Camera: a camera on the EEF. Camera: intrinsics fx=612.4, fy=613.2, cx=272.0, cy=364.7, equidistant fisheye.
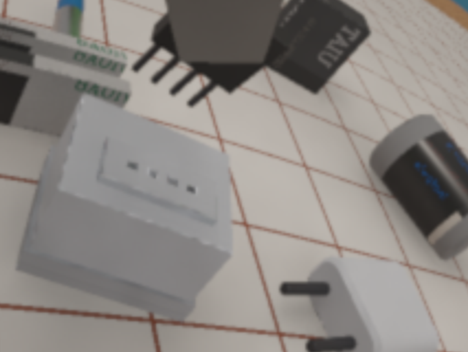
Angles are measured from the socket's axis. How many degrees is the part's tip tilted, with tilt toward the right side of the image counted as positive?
-12°
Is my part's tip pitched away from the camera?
Yes.
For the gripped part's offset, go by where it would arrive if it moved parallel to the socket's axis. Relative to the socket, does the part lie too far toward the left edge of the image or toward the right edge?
It lies too far toward the left edge.
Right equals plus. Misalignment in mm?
-11.2 mm
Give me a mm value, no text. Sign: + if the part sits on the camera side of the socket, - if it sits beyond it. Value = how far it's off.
-5.0
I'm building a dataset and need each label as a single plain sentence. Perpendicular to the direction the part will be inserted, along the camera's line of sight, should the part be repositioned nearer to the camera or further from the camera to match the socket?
It should be repositioned nearer to the camera.
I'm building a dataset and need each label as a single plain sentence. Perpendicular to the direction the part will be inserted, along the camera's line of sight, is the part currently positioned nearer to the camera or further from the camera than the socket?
It is positioned further from the camera.
